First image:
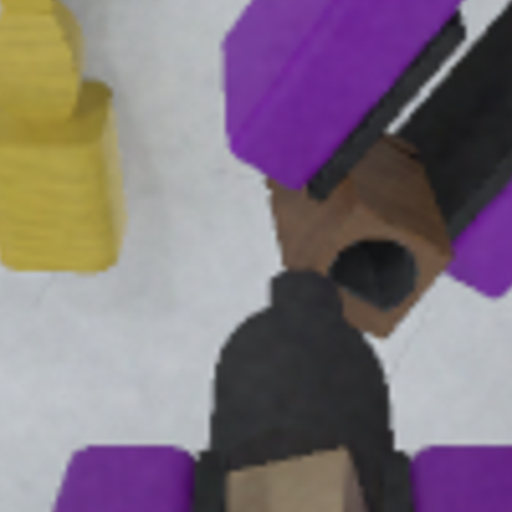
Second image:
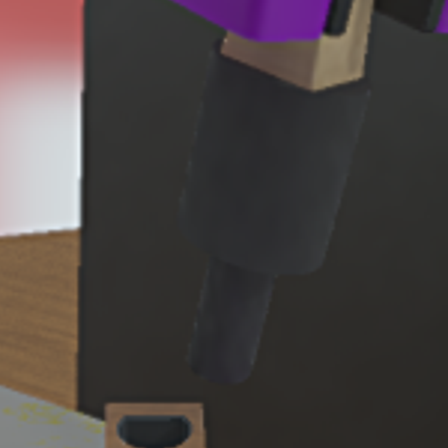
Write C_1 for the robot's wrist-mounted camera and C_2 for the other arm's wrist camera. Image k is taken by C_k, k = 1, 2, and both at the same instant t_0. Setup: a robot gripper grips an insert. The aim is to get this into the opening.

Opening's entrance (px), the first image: [372, 276]
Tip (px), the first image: [300, 303]
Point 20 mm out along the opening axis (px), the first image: [409, 402]
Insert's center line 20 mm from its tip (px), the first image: [301, 411]
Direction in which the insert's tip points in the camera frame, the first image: [0.05, -0.34, 0.94]
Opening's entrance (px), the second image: [154, 428]
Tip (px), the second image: [218, 366]
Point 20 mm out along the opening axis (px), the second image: [153, 276]
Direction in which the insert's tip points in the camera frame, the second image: [-0.17, 0.87, 0.46]
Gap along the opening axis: 6.7 mm
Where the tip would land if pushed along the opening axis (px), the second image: [217, 414]
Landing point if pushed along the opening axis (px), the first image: [291, 263]
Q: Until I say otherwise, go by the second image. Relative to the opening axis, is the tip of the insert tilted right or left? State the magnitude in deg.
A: 10° left
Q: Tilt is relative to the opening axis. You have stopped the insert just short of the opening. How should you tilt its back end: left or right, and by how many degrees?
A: Left, 10°
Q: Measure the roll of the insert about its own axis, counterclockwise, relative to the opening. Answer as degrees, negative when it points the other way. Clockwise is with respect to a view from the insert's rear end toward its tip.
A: -41
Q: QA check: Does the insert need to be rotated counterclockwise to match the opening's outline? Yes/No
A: Yes
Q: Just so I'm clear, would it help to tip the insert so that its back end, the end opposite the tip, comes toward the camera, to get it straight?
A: No
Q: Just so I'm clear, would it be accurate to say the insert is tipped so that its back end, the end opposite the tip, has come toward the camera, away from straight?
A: Yes
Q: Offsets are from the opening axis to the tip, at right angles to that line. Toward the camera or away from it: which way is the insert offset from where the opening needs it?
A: Away
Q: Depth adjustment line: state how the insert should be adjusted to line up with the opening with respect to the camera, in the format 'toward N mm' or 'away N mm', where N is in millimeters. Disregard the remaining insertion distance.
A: toward 3.1 mm
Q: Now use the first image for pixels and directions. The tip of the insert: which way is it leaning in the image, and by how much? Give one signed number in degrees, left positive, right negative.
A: -5°
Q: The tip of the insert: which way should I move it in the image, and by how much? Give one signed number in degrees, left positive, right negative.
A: 5°
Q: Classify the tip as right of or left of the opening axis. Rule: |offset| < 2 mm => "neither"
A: Left
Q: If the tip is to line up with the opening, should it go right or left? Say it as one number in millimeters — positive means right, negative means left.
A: 7.2
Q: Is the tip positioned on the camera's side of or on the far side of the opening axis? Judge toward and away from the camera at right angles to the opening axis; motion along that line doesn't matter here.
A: Camera's side
